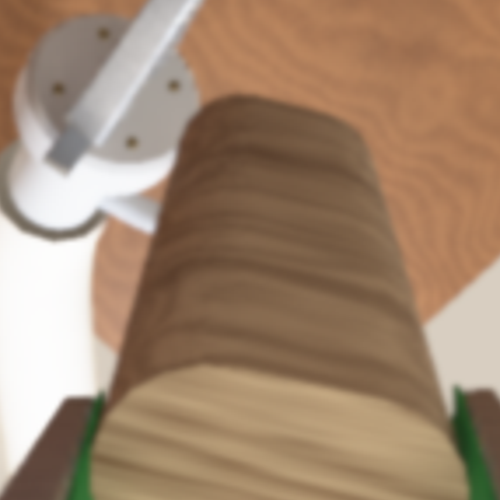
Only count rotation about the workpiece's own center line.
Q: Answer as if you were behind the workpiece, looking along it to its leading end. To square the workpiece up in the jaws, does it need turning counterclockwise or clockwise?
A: Counterclockwise
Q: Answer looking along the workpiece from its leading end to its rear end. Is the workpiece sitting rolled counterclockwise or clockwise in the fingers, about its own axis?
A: Counterclockwise
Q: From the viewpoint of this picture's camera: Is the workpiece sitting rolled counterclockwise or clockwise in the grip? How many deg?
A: 15 degrees clockwise
